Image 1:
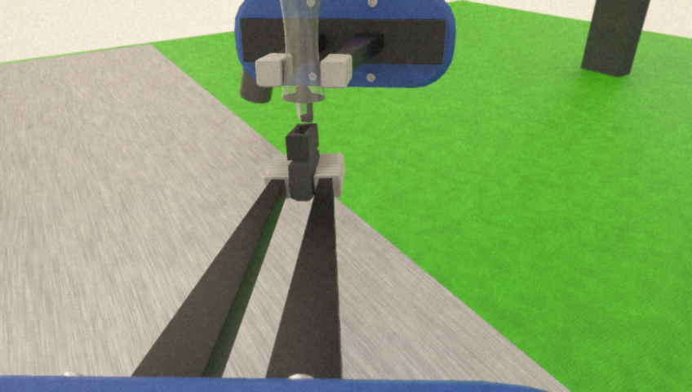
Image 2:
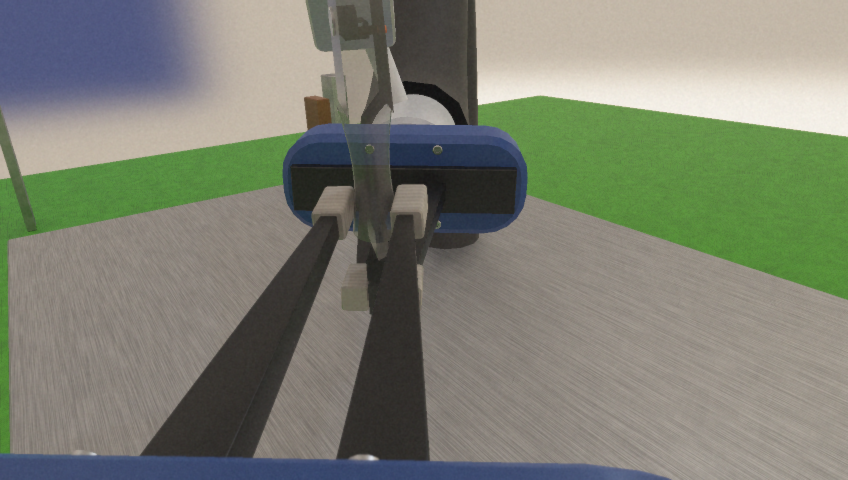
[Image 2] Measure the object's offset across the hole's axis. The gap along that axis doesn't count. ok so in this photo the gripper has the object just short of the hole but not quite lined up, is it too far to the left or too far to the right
too far to the left
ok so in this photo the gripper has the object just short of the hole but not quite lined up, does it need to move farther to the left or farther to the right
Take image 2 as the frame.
farther to the right
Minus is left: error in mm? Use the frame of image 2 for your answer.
-1 mm
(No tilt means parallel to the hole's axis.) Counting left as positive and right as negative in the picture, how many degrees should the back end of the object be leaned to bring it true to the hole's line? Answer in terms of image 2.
-3°
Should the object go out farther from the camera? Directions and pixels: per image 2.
Yes
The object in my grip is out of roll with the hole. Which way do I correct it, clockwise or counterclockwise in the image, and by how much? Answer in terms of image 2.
Clockwise, by 19°.
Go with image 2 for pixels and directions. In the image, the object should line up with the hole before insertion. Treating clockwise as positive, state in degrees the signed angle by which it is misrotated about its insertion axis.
-19°
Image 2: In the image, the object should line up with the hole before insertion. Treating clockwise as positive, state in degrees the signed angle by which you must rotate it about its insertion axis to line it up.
+19°
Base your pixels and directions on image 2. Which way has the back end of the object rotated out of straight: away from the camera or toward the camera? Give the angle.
Away from the camera, 3°
